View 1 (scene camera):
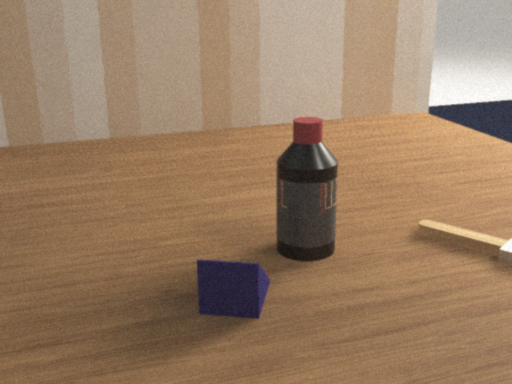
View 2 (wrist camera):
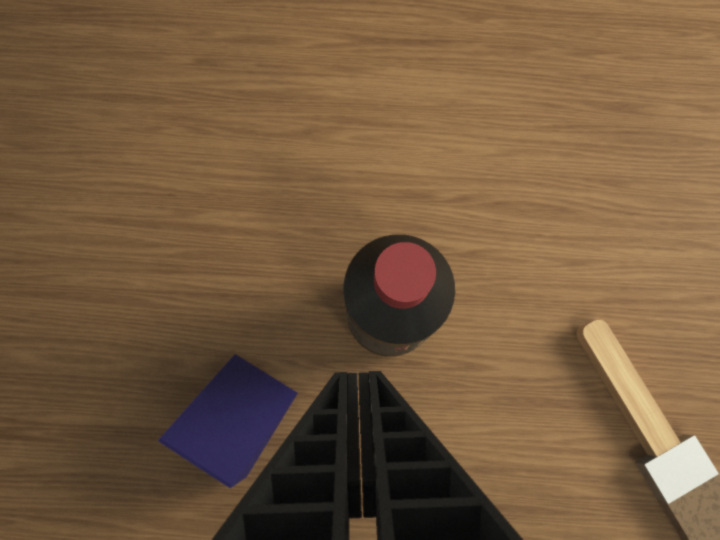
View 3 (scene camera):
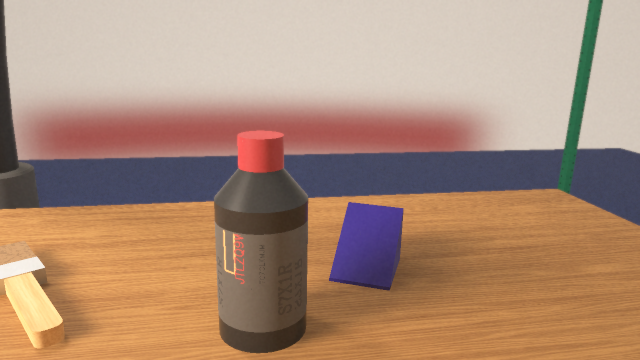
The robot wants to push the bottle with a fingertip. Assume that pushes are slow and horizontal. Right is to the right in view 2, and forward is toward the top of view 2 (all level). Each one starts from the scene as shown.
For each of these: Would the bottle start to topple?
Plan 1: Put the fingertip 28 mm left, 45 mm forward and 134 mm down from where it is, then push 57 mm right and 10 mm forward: Yes.
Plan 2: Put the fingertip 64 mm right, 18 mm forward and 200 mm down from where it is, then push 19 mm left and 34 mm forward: No.
